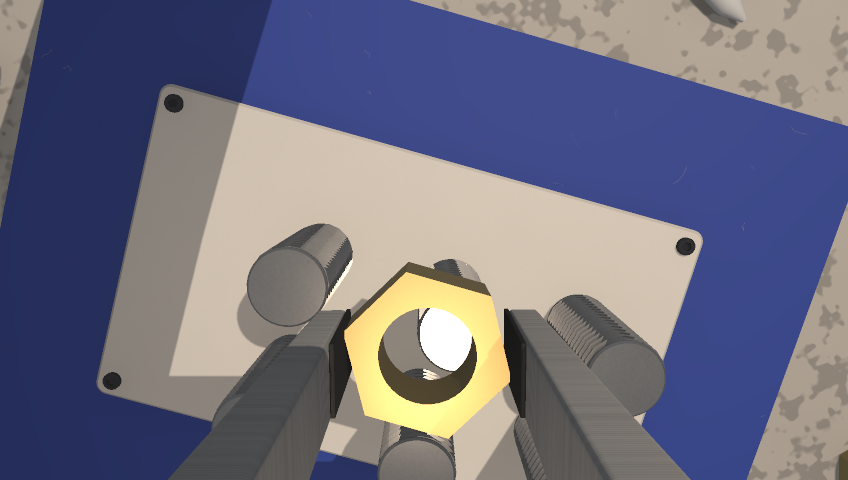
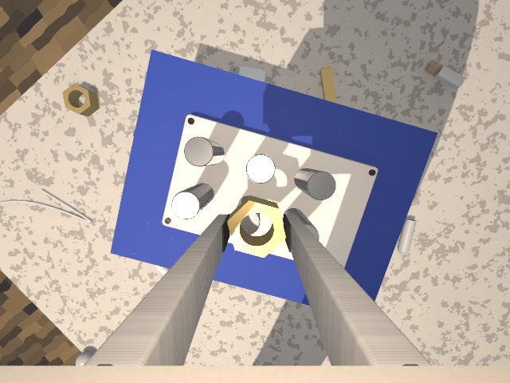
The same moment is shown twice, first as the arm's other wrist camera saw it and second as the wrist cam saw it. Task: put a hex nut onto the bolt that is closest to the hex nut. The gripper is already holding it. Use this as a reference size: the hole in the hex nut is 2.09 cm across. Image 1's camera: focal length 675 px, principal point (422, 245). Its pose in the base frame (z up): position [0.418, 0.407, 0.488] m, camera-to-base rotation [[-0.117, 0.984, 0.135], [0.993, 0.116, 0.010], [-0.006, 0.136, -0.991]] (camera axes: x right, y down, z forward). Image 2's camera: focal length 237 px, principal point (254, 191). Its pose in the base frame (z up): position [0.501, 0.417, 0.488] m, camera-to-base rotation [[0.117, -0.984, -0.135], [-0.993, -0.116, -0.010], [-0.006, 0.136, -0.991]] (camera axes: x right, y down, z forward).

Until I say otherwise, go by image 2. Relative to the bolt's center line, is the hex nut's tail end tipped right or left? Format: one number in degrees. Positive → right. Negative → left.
0

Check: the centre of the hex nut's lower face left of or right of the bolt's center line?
right

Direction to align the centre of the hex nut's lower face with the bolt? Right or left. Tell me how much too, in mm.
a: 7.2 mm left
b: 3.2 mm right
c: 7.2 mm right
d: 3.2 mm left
a

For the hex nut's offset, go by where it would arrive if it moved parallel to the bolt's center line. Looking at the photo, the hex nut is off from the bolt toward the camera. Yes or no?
Yes

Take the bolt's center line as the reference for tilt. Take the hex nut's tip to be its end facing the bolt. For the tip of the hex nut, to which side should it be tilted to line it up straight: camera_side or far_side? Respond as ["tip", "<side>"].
["tip", "far_side"]

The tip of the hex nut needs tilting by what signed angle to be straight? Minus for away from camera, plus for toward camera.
-2°
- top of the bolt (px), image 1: (458, 334)
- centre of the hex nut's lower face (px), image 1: (427, 337)
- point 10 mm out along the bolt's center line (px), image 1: (460, 346)
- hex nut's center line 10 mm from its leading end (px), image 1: (427, 347)
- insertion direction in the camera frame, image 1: [0.01, -0.14, 0.99]
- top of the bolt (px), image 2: (245, 221)
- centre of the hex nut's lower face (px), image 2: (256, 221)
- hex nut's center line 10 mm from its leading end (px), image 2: (256, 226)
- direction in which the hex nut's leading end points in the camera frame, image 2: [0.00, -0.17, 0.99]
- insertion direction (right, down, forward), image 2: [0.01, -0.14, 0.99]
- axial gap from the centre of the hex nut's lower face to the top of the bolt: 0.7 mm
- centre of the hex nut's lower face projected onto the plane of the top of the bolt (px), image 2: (256, 221)
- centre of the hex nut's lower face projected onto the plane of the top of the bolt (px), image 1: (427, 336)

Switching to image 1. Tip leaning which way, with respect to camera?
Away from the camera.
